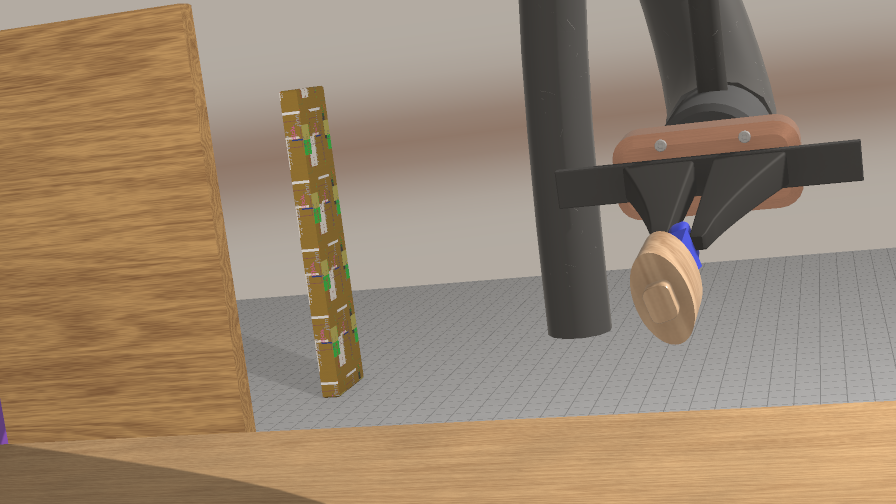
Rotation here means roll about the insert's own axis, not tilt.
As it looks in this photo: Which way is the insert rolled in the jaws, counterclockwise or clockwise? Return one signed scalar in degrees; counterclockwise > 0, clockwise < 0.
16
